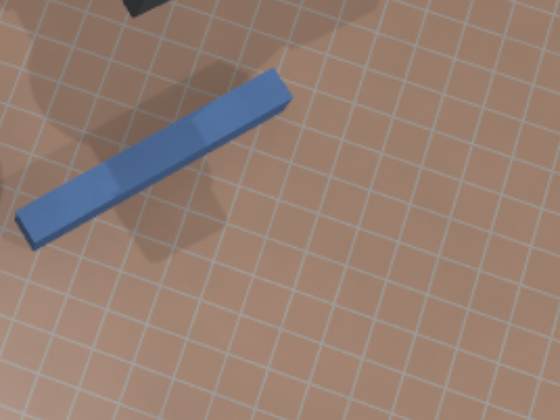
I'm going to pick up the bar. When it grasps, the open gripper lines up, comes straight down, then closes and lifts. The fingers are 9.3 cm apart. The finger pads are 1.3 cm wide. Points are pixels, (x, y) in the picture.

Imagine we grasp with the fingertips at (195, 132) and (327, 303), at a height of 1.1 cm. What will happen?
A finger hits the bar on the way in.
